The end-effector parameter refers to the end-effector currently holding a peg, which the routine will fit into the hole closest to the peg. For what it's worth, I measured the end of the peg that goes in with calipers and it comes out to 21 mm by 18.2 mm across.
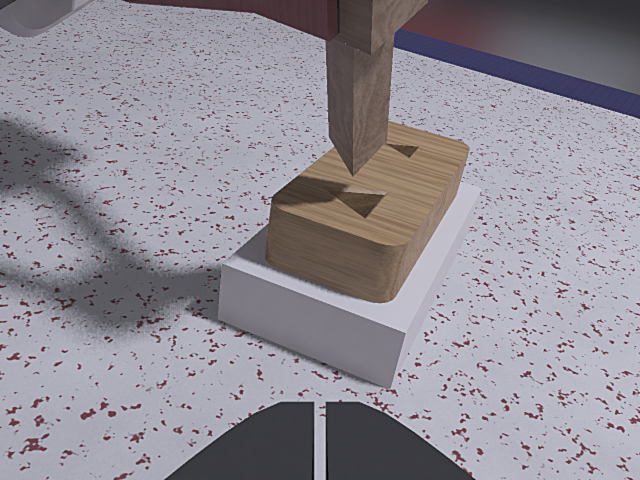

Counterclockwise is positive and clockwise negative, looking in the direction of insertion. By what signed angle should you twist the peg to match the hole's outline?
+13°
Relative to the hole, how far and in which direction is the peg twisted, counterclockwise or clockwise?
It's twisted 13° clockwise.
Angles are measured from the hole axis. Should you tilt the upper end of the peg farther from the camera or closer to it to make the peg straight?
farther
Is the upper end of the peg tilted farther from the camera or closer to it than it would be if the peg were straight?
closer
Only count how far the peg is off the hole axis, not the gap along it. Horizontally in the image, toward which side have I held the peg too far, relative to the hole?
The left.
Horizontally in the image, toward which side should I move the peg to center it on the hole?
The right.
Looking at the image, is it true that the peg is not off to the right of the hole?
Yes
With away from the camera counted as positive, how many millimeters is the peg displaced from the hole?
4 mm
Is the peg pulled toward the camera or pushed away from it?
pushed
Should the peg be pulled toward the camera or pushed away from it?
pulled
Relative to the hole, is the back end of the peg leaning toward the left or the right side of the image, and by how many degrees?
Toward the left side, 7 degrees
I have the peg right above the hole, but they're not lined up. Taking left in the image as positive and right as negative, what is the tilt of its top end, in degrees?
7°
